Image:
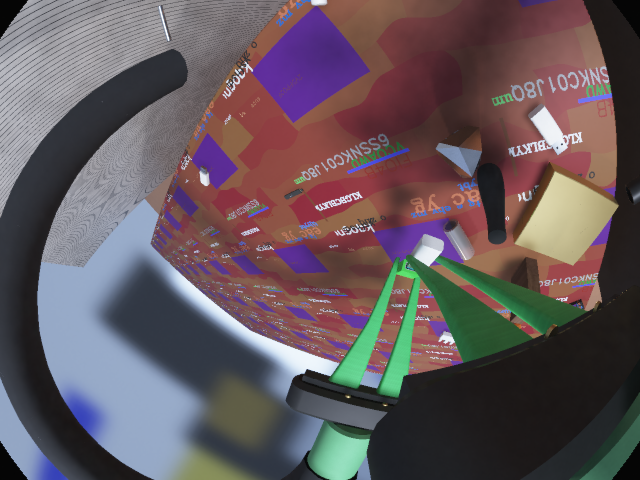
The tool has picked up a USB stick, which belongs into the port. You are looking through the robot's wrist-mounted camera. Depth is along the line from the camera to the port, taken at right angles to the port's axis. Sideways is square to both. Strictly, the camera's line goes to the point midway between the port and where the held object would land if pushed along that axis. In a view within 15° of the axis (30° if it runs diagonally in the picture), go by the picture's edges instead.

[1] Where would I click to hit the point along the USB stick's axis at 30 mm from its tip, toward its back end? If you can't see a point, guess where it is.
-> [428, 249]

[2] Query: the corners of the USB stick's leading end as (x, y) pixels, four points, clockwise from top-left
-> [407, 262], [421, 266], [420, 271], [406, 266]

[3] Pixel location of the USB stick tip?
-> [414, 266]

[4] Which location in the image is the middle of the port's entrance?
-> [412, 267]

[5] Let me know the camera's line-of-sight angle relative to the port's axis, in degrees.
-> 19°

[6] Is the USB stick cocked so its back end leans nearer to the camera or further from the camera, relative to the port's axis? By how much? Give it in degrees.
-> further, 10°

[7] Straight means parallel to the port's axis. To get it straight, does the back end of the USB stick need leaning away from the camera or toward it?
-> Toward the camera

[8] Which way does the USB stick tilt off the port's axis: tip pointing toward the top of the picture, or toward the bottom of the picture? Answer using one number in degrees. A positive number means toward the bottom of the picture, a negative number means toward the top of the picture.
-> 13

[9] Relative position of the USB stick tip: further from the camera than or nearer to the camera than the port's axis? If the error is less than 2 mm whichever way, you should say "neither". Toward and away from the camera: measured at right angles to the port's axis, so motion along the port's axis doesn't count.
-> neither

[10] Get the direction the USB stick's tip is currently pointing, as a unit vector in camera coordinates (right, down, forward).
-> [0.01, 0.51, 0.86]

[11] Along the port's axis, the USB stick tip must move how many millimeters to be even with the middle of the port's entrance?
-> Unclear from this far: roughly 0 to 14 mm. A closer look would settle it.

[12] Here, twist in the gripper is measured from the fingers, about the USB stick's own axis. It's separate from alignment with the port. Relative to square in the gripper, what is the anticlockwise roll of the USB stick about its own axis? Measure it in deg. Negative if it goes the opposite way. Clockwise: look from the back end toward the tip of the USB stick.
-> -24

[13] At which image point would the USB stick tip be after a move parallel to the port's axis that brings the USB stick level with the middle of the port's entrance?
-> [412, 267]
